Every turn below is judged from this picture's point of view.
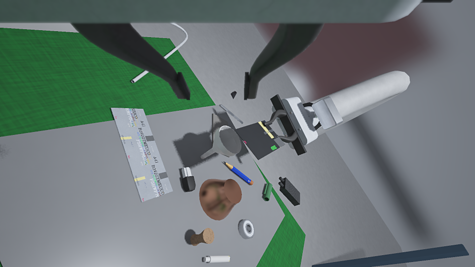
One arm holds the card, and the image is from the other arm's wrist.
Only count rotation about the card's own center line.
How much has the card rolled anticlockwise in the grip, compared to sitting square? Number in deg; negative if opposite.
+15.4

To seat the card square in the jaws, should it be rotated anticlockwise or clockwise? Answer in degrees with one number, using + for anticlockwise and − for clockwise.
-15.4
